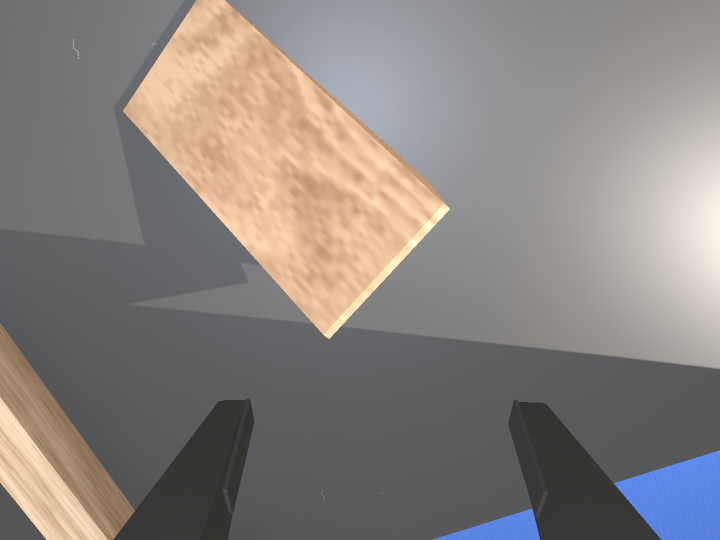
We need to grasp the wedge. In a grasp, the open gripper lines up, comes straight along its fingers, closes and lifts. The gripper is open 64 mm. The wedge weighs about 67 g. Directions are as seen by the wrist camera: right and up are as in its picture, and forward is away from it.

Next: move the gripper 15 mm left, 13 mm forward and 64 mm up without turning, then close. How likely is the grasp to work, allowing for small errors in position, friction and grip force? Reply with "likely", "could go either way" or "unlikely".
unlikely

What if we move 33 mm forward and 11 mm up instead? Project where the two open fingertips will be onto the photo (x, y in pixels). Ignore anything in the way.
[275, 346] and [478, 347]

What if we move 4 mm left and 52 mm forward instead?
[273, 368] and [455, 369]

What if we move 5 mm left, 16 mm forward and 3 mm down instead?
[248, 404] and [476, 406]

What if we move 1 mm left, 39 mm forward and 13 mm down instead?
[274, 416] and [469, 417]

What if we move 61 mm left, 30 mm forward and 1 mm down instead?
[76, 384] and [282, 385]

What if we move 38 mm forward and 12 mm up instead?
[277, 340] and [474, 341]

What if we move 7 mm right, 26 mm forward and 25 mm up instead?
[294, 300] and [507, 302]
